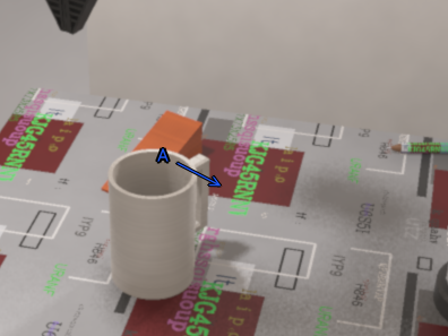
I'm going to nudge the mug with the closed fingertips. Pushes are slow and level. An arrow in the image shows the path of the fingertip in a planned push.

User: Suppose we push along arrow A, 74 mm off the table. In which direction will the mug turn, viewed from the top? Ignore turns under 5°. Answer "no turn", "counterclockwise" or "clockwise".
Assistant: clockwise
